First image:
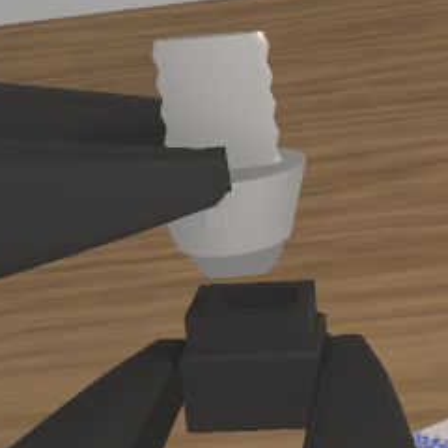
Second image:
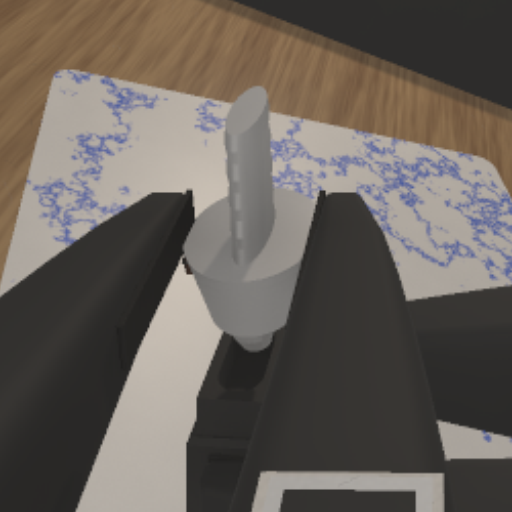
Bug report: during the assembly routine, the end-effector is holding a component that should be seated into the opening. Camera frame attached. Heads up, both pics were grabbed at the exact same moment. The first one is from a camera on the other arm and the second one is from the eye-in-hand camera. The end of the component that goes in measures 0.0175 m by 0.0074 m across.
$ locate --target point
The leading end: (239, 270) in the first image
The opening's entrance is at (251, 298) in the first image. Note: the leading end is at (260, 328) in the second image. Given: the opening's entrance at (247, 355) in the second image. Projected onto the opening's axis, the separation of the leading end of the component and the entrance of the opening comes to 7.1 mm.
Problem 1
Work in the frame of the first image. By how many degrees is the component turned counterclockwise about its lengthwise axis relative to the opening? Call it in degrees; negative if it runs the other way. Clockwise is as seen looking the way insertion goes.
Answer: +1
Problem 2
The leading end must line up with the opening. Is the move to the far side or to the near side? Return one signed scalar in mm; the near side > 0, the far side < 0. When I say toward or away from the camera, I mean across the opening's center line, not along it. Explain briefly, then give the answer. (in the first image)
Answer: The first image: leading end at (239, 270), opening at (251, 298)
The second image: leading end at (260, 328), opening at (247, 355)
Let g be the gap along the axis, d the offset away from the first image's camera, and s the offset to the right in the first image
s ≈ -1.8 mm
In the first image it looks 5.2 mm out along the axis: 0.89 g + 0.46 d = 5.2
In the second image it looks 2.3 mm across the axis (right is positive): -1.0 d = 2.3
Solving: g = 7.0 mm, d = -2.3 mm
Answer: -2.3
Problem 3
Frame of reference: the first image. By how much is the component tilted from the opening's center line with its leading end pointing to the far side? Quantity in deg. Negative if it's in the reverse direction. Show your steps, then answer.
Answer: If it were straight, the component would be seen about 64° from end-on
It's seen about 68° from end-on
Its rear end leans 68 - 64 = 4° to the far side, so its leading end points to the near side
Answer: -4
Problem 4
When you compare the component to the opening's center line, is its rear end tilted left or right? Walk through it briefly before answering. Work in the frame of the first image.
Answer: Leading end at (239, 270)
30 mm back along its center line: (218, 113)
If it were straight, that would be at (223, 114)
The difference has a component of 4.7 px left
At about 5.78 px/mm, that's 4.7 / 5.78 = 0.8 mm
Its rear end leans asin(0.8 / 30) = 2° that way, so its leading end points right
Answer: Left
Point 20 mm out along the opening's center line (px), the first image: (242, 199)
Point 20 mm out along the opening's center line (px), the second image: (248, 260)
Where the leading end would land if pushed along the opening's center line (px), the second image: (260, 361)
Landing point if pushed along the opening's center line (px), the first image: (242, 305)
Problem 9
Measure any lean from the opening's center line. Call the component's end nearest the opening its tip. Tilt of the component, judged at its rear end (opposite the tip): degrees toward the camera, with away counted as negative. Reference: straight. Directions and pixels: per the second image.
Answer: 2°
